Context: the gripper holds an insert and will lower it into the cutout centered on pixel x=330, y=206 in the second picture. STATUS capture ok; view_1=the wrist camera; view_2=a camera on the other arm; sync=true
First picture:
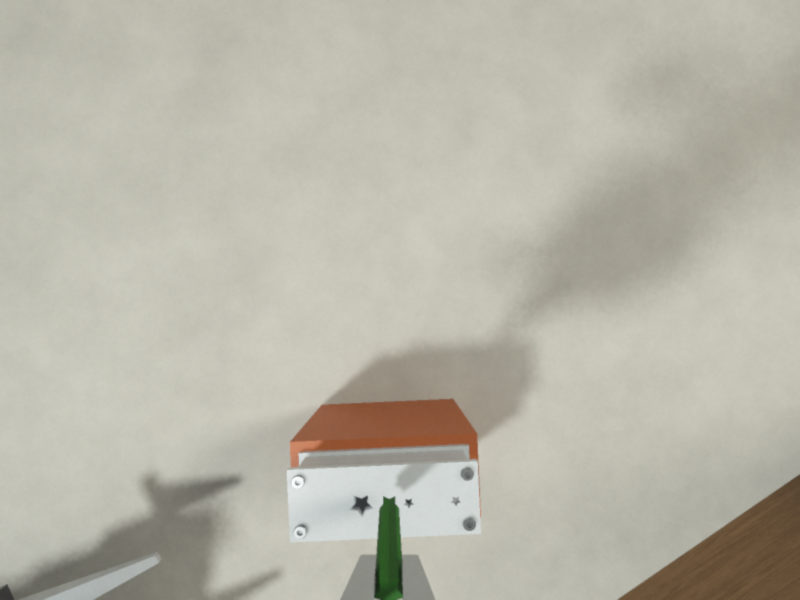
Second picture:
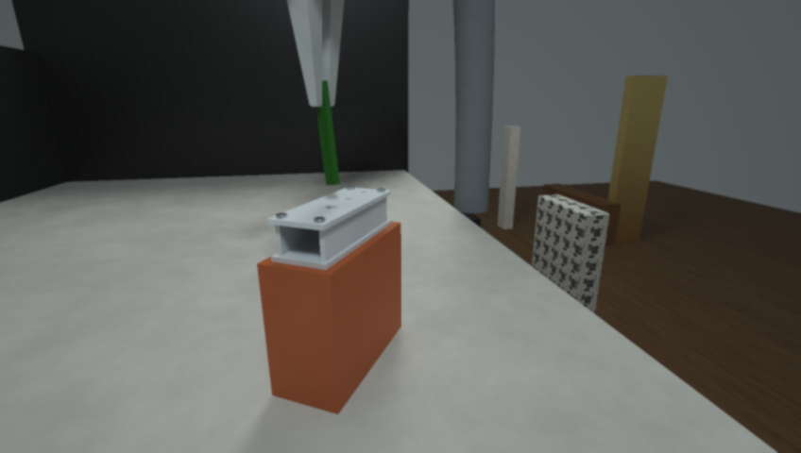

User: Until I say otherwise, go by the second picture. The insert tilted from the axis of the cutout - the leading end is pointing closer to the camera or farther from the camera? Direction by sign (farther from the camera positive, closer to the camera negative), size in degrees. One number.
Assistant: -4

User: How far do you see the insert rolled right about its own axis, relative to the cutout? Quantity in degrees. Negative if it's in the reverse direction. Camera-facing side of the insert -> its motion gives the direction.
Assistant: -3

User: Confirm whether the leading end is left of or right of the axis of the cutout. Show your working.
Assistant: Leading end at [333, 184], cutout at [330, 206]
Gap along the axis ≈ 10.7 mm
Pushed straight in, it lands at [334, 201]
Its miss has a component of 4.4 px right
Scale that way ≈ 1.63 px/mm
Offset = 4.4 / 1.63 = 2.7 mm
Answer: Right

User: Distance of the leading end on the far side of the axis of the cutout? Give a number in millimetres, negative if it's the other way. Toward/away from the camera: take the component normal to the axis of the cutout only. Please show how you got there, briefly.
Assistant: The second picture: leading end at [333, 184], cutout at [330, 206]
The first picture: leading end at [389, 504], cutout at [361, 505]
Let g be the gap along the axis, d the offset away from the second picture's camera, and s the offset to the right in the second picture
s ≈ 2.7 mm
In the second picture it looks 13.9 mm out along the axis: 0.97 g + 0.24 d = 13.9
In the first picture it looks -2.2 mm out along the axis: 0.46 g - 0.61 d + 0.64 s = -2.2
Solving: g = 10.7 mm, d = 14.5 mm
Answer: 14.5

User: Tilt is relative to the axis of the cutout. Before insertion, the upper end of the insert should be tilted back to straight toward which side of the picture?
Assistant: Right

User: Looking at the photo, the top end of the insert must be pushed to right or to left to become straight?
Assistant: right

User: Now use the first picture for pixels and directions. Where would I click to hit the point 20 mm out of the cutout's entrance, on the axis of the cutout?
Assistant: [357, 528]

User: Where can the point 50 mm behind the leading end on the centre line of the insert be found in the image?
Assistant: [389, 568]

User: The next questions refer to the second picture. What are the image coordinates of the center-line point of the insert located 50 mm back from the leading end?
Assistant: [323, 102]

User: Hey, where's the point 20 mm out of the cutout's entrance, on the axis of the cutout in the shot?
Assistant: [328, 173]

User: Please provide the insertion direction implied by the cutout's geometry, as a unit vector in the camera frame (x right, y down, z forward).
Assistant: [0.00, 0.96, 0.29]

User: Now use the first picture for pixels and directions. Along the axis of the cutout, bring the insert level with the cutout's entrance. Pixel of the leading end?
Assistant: [389, 493]
